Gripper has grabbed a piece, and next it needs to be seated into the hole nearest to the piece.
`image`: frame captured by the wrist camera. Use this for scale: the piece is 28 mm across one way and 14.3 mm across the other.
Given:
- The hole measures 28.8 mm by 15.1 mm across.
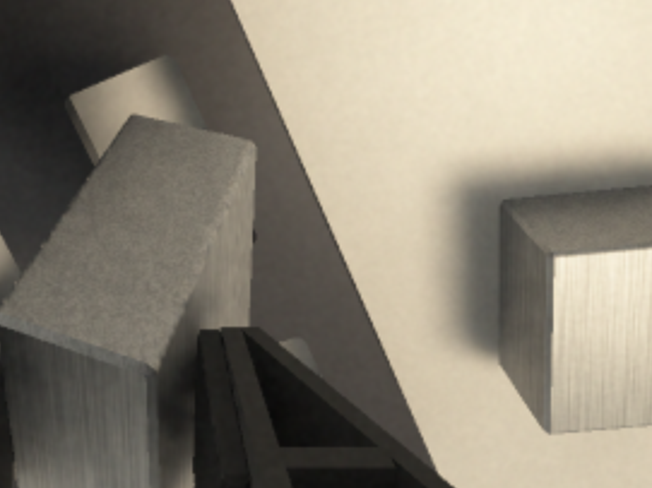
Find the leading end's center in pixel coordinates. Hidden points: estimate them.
(192, 223)

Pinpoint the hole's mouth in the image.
(162, 172)

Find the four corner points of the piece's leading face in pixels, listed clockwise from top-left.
(135, 115), (251, 141), (244, 325), (141, 292)

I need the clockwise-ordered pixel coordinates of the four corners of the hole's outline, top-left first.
(61, 99), (171, 52), (259, 242), (153, 284)

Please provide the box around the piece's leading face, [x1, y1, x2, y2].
[135, 115, 251, 325]

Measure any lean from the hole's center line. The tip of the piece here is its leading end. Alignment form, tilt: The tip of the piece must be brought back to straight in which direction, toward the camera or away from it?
The tip must be brought back 9° away from the camera.

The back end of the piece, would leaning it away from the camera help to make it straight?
No

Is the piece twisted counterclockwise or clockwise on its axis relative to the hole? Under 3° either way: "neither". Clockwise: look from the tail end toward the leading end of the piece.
clockwise

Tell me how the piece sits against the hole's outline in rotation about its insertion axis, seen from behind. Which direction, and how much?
Clockwise, 25 degrees

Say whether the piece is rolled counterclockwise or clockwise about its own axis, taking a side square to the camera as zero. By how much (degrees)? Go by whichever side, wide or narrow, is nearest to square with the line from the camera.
counterclockwise, 19°

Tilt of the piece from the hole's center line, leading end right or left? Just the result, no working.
right

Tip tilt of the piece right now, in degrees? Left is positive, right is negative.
-26°
